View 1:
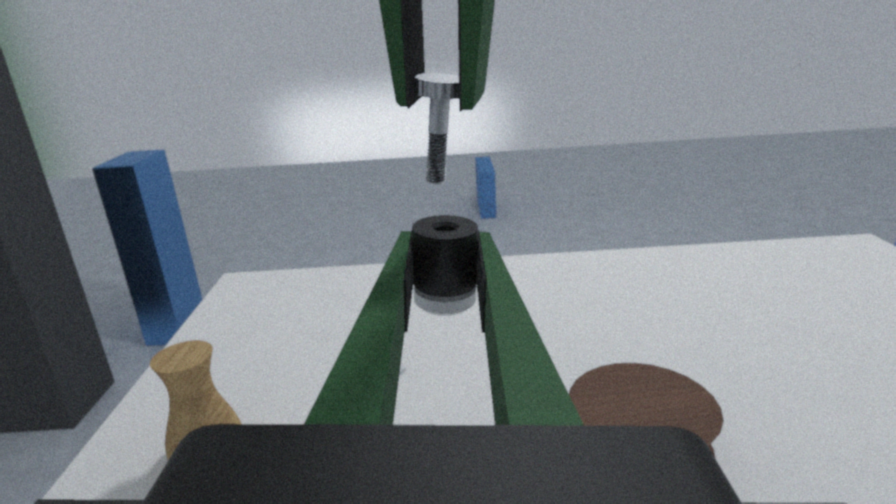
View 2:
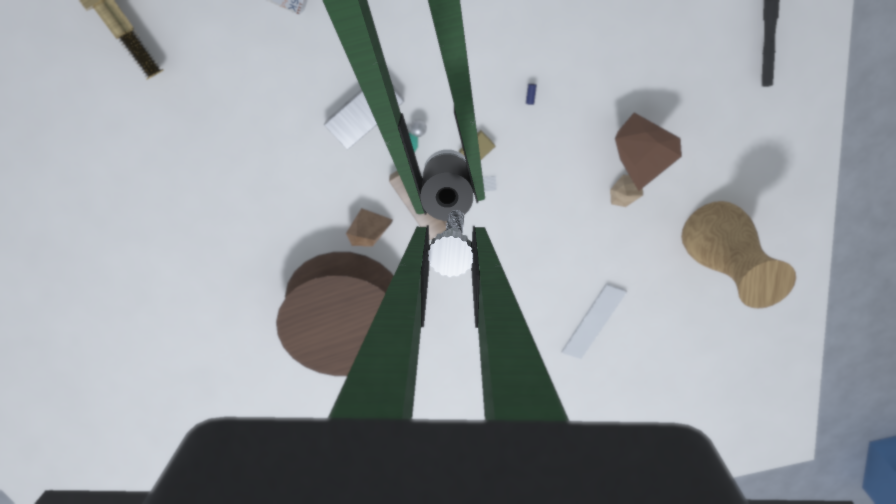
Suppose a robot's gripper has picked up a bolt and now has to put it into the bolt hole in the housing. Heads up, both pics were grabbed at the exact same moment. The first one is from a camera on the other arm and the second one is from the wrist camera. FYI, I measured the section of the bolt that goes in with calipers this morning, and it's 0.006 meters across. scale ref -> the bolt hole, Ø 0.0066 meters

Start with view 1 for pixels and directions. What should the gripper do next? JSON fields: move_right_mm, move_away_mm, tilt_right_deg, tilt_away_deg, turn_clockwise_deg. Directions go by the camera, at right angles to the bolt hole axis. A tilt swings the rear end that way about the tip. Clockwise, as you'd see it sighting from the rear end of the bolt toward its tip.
{"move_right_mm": 2.9, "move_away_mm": -2.3, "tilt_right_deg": -3, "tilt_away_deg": 3, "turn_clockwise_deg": 0}
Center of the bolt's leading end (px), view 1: (435,181)
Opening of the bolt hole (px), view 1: (445,226)
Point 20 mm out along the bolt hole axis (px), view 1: (445,161)
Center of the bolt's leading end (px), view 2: (456,217)
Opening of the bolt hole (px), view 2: (447,197)
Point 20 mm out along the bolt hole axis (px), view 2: (446,221)
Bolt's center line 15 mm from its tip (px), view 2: (453,235)
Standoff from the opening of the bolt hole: 13 mm
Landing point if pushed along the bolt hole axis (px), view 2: (456,201)
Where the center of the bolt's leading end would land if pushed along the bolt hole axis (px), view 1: (435,223)
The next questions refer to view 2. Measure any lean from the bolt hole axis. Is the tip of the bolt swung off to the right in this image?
Yes.
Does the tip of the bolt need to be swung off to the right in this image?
No.
